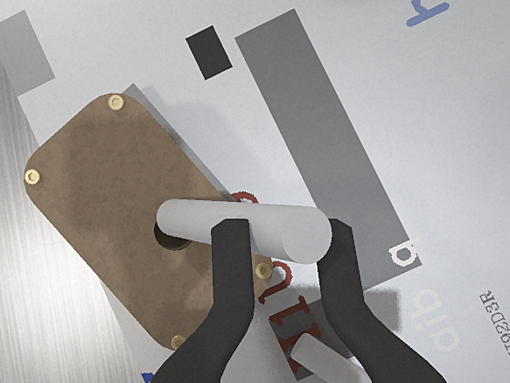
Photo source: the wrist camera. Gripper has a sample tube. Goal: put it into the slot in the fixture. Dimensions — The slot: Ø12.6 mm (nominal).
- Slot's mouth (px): [174, 230]

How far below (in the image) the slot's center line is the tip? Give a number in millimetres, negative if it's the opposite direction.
-4.2
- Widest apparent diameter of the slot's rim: 41 px
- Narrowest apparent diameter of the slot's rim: 41 px
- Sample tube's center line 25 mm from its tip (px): [205, 221]
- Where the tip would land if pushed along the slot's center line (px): [173, 216]

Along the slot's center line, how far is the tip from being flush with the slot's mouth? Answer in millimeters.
Hard to tell from nearly end-on: about 0 to 13 mm. A look from the side would settle it.
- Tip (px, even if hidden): [172, 217]
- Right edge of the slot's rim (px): [195, 230]
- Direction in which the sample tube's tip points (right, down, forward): [-0.35, -0.01, 0.94]
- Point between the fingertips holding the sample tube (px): [280, 221]
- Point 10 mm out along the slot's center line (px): [173, 234]

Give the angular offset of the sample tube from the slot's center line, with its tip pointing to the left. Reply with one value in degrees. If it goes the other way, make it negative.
22

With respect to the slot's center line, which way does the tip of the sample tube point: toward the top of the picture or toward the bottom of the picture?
Down

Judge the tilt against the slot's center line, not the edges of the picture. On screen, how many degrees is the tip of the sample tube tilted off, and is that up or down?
2°, down
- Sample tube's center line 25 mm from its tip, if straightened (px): [170, 226]
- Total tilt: 22°
